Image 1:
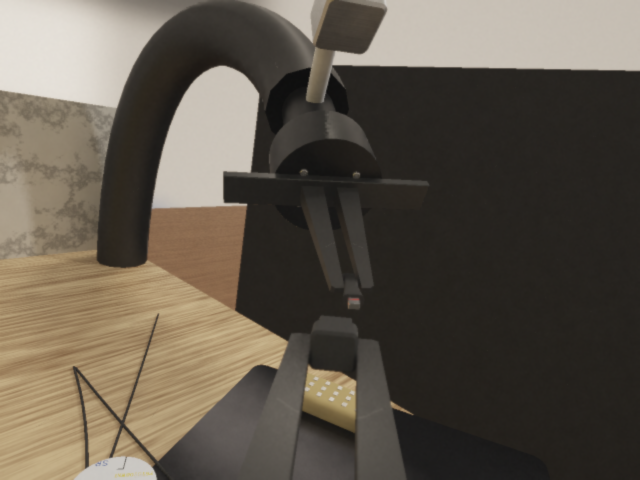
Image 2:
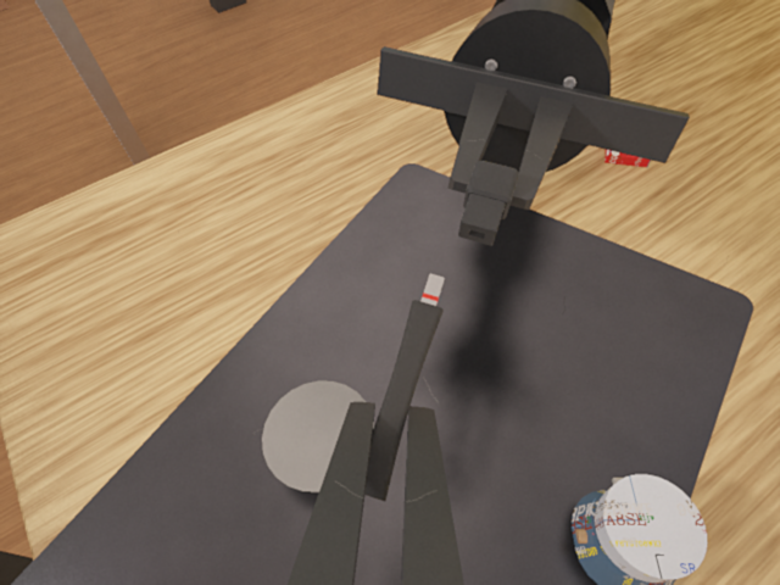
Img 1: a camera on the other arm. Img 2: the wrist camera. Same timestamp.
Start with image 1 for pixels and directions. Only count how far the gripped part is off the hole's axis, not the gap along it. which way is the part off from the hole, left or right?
right

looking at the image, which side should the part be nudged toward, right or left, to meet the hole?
left

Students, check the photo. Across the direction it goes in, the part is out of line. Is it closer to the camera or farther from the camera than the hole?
Closer

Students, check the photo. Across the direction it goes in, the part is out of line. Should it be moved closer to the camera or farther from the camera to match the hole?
Farther
